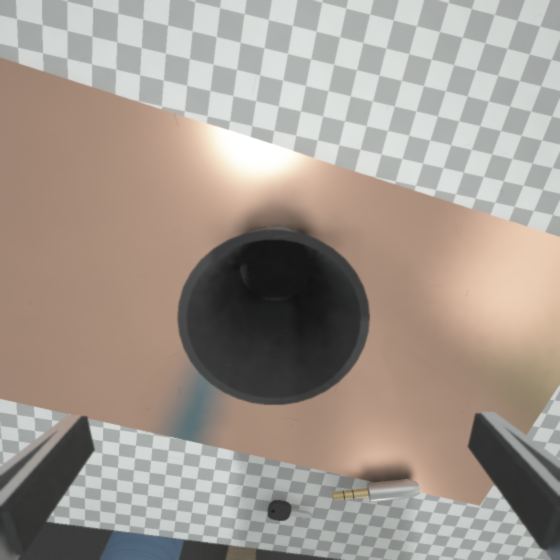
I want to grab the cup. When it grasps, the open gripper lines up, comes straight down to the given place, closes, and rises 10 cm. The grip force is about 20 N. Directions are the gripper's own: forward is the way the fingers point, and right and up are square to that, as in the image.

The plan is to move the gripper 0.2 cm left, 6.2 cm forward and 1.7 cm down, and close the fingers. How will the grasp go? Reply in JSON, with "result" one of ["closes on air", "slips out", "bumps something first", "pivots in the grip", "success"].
{"result": "slips out"}

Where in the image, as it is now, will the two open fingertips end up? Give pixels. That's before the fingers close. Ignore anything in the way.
(166, 363) and (386, 362)

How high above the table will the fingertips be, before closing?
6.2 cm

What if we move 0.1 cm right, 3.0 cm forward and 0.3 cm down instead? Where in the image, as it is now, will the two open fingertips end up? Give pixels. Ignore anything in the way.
(141, 377) and (426, 375)

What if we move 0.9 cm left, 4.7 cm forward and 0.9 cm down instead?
(137, 366) and (383, 364)

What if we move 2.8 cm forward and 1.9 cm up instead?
(127, 326) and (432, 324)

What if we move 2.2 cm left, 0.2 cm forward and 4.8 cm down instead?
(56, 544) and (376, 540)

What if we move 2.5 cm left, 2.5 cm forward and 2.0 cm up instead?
(49, 329) and (364, 327)
